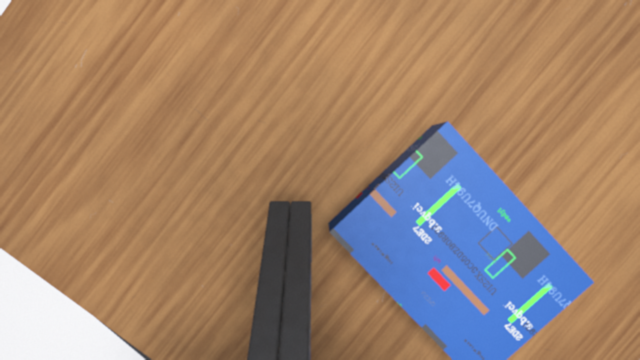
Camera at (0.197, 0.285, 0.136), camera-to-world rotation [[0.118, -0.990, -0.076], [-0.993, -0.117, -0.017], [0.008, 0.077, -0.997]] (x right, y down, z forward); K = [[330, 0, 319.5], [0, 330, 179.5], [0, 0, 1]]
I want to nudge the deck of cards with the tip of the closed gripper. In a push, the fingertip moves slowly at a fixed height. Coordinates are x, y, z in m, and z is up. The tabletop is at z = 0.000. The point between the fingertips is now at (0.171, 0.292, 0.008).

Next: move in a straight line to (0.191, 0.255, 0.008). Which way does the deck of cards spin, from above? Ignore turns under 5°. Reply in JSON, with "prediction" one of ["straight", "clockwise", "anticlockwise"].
{"prediction": "clockwise"}
